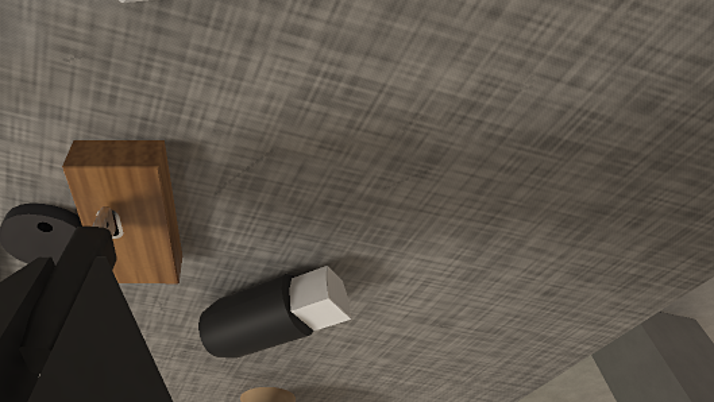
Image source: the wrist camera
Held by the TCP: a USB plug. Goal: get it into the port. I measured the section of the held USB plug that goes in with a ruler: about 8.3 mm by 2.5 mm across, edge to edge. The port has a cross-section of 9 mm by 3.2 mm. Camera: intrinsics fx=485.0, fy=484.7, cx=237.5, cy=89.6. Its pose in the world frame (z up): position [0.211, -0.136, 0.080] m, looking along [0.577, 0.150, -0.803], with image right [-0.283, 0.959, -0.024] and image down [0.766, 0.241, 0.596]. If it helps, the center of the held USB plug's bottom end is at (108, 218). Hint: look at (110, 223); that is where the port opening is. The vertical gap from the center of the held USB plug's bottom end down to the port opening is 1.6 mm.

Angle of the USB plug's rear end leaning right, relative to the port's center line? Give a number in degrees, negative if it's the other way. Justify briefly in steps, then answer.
Tip at (108, 218)
30 mm back along its center line: (48, 346)
If it were straight, that would be at (68, 355)
The difference has a component of 22.0 px left
At about 5.82 px/mm, that's 22.0 / 5.82 = 3.8 mm
Its rear end leans asin(3.8 / 30) = 7° that way, so its tip points right
So: -7
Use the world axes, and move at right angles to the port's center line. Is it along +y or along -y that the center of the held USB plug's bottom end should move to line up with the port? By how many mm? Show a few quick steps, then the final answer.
Move right ≈ 0.6 mm, along [0.04, 1.00, 0.00]
Move to the far side ≈ 3.9 mm, along [1.00, -0.04, 0.00]
y: 0.6 × 1.0 + 3.9 × -0.04 = 0.4 mm
So: 0.4 mm +y
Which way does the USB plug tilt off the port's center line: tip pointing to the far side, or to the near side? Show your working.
Tip at (108, 218)
30 mm back along its center line: (48, 346)
If it were straight, that would be at (68, 355)
The difference has a component of 3.1 px to the near side
At about 2.62 px/mm, that's 3.1 / 2.62 = 1.2 mm
Its rear end leans asin(1.2 / 30) = 2° that way, so its tip points to the far side
So: far side
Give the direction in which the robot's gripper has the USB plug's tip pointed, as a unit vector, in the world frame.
[0.05, 0.12, -0.99]
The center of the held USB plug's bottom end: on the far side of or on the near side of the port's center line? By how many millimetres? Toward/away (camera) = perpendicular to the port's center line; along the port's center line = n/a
3.9 mm to the near side
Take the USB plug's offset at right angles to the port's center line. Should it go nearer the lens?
No
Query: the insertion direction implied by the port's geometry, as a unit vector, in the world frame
[0.00, 0.00, -1.00]
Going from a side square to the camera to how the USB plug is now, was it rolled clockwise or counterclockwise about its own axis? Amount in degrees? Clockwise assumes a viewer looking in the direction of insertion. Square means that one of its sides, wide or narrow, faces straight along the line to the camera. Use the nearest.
26 deg counterclockwise
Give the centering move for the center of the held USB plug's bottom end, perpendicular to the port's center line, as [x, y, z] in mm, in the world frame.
[4.0, 0.5, 0.0]
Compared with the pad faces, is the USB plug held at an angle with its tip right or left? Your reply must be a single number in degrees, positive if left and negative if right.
-6
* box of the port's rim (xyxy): [101, 211, 119, 235]
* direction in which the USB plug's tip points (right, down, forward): [0.13, -0.53, 0.84]
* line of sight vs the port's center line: 54 deg
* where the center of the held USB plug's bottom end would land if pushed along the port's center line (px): (110, 213)
